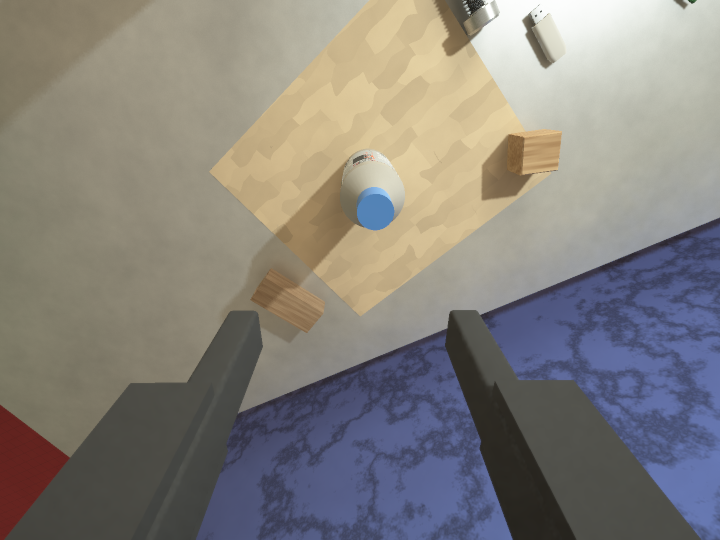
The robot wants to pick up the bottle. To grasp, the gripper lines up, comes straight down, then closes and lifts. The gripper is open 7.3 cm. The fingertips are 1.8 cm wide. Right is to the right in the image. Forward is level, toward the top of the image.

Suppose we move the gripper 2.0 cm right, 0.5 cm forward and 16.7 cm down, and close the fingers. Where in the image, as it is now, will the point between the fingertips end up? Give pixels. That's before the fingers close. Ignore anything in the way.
(377, 205)

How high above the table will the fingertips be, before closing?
13.0 cm

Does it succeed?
Yes.

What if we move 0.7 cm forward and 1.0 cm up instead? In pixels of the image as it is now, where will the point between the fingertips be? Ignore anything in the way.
(354, 331)

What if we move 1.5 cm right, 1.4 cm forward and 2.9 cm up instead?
(404, 347)
